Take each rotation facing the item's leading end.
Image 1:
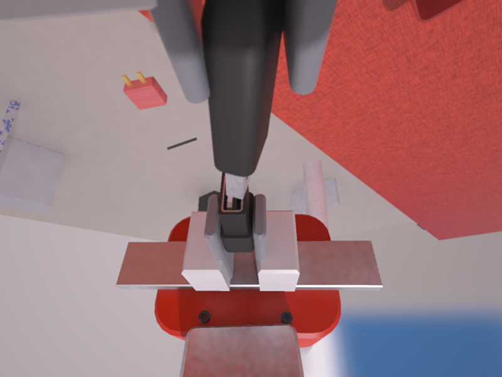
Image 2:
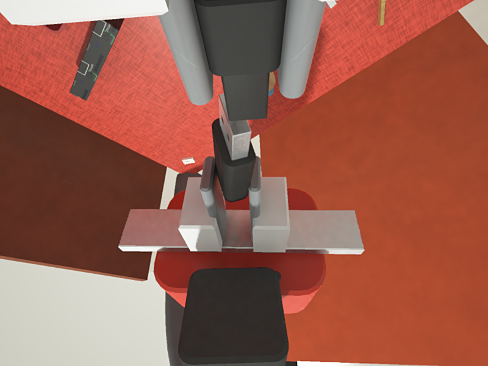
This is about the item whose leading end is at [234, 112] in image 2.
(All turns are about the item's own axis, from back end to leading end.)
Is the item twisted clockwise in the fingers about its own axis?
no

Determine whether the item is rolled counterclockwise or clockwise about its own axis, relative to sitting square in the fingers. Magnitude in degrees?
18 degrees counterclockwise
